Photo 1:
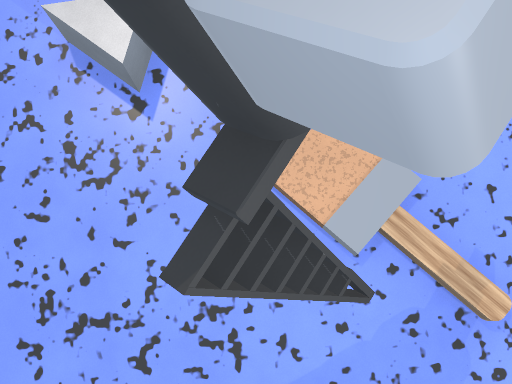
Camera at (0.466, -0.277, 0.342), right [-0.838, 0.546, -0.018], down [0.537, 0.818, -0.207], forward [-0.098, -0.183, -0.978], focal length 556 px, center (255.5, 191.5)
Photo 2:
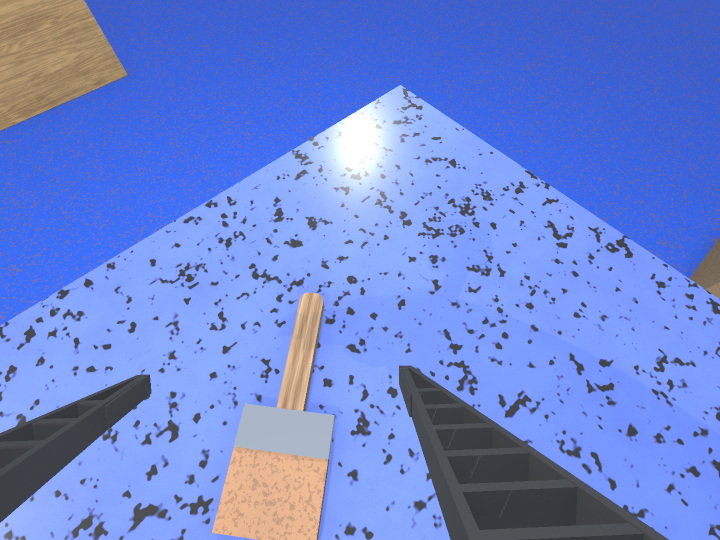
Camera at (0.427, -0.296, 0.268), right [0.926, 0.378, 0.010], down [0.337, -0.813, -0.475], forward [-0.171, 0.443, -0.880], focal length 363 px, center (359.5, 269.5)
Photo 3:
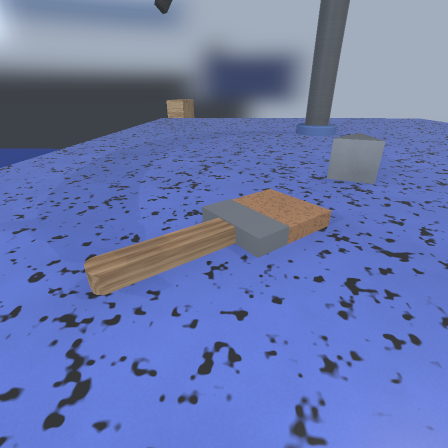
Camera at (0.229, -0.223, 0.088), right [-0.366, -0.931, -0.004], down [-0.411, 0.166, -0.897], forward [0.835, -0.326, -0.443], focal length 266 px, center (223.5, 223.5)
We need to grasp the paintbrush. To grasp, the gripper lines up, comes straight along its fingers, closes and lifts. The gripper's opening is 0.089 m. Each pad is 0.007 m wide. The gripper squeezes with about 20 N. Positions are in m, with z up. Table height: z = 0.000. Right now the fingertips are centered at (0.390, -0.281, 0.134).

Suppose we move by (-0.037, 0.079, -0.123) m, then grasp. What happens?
It's held firmly, and lifts cleanly.
